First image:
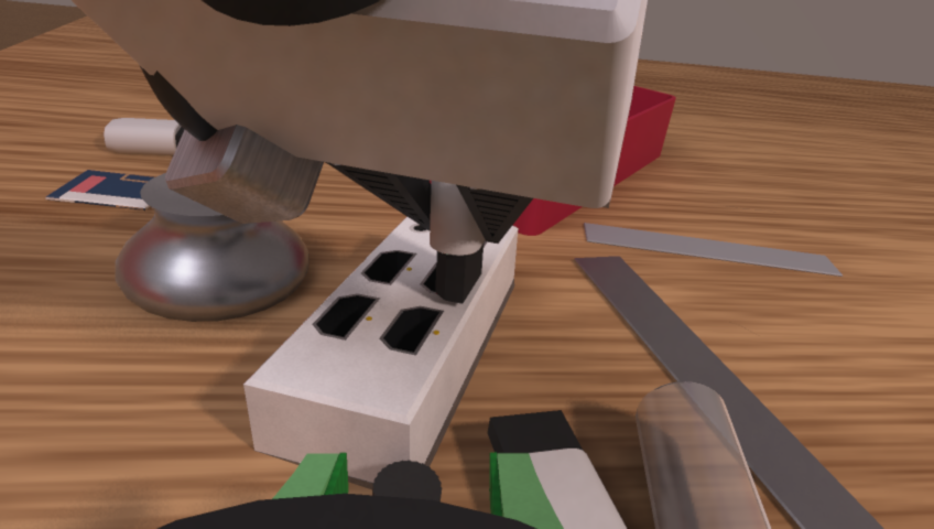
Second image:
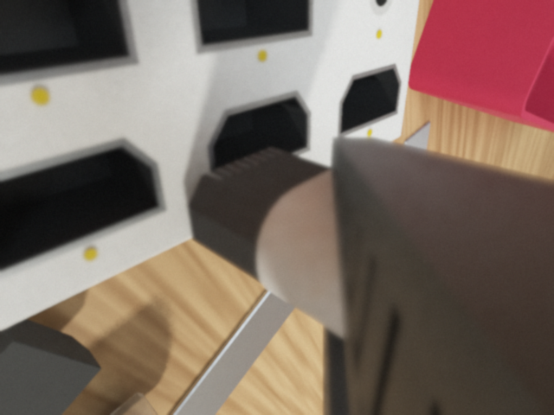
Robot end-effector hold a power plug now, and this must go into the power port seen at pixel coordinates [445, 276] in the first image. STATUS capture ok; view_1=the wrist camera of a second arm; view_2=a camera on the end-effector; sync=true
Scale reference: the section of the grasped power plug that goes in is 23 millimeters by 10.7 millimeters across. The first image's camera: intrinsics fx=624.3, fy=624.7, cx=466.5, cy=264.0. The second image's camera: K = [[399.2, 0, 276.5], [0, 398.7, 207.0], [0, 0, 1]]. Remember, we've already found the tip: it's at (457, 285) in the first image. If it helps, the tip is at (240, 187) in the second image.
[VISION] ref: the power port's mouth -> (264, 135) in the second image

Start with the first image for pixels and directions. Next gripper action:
Tilt the power plug's tail end 2° closer to the camera, pivoting on its tip. Shift the power plug 4.3 mm left and 9.9 mm farther from the camera. Then guide it straight in.
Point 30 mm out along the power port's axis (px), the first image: (447, 198)
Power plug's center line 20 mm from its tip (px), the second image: (330, 227)
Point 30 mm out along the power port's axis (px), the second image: (412, 185)
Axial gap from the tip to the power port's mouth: 1.9 mm
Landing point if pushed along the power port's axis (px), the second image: (233, 183)
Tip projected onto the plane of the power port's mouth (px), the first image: (457, 290)
